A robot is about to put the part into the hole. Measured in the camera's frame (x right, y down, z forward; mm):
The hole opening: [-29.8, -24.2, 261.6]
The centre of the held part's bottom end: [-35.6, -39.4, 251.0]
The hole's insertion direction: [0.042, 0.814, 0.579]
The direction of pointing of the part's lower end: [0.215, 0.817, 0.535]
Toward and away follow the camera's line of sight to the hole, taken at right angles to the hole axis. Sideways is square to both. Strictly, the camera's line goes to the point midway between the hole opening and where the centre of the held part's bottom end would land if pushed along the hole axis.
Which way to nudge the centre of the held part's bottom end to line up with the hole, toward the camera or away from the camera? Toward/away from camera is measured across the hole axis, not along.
toward
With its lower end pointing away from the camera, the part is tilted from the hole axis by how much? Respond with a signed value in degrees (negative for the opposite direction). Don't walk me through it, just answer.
-4
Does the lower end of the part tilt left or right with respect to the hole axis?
right
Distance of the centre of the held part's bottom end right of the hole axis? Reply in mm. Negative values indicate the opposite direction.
-4.9
